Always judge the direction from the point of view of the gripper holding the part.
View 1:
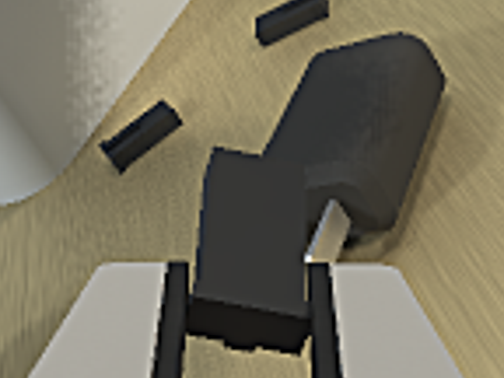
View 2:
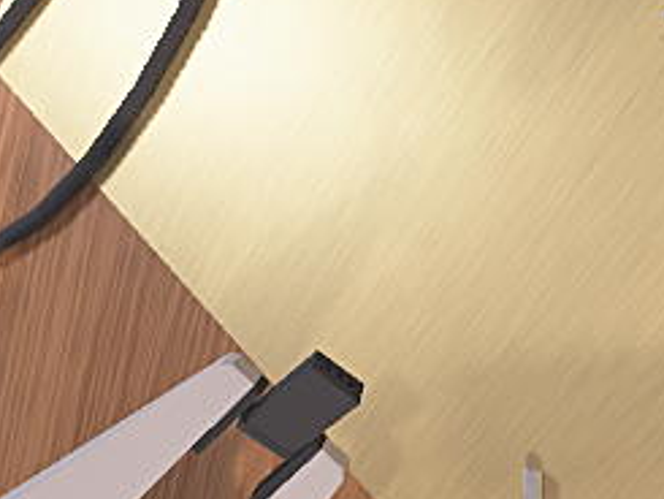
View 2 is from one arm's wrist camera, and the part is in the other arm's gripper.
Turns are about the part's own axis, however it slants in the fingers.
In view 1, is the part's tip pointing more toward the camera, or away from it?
away

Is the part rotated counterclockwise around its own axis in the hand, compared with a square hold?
no
